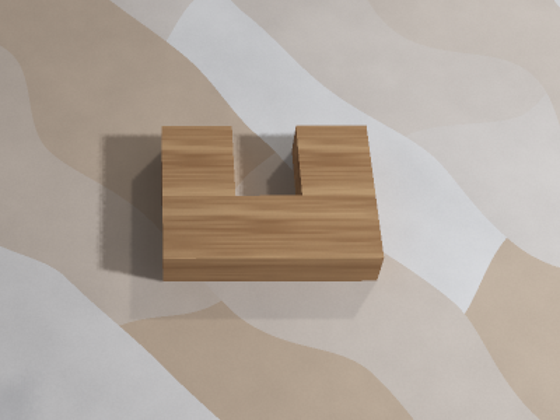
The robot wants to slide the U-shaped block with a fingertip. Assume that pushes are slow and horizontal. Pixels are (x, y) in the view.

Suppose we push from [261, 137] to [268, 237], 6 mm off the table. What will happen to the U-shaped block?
It slides along with almost no turn.
